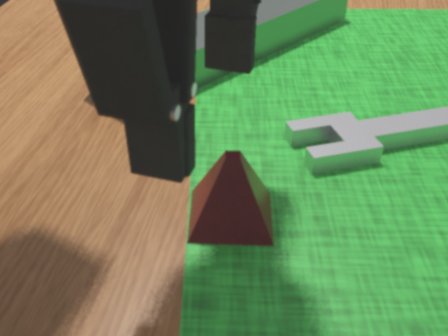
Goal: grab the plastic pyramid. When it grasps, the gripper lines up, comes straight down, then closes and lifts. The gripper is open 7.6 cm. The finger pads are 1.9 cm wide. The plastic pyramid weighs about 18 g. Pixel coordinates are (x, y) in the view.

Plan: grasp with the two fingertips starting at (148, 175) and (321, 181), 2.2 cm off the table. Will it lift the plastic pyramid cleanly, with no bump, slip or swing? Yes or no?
Yes
